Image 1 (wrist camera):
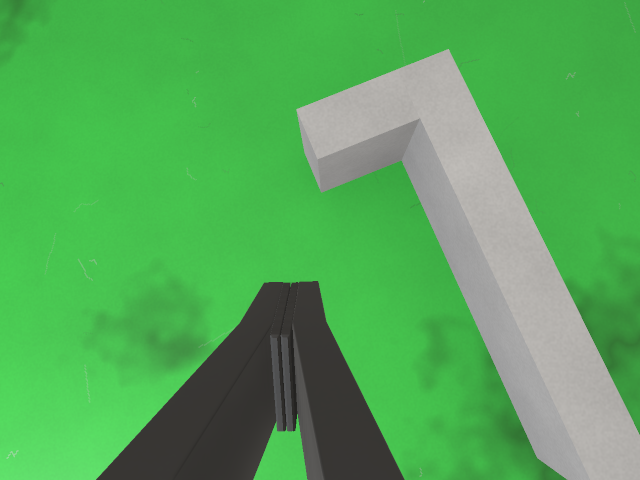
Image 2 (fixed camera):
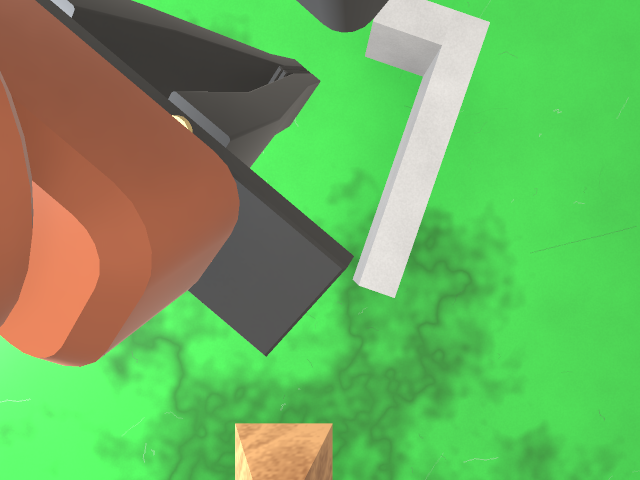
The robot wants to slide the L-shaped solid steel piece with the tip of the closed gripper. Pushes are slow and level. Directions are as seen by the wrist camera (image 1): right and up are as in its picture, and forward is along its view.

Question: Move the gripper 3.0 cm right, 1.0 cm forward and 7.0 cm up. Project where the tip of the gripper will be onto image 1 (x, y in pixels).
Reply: [408, 50]

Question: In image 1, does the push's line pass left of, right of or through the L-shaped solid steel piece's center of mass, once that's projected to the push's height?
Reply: Left of it

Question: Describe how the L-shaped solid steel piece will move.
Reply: It slides, and turns clockwise by about 30° (seen from above).
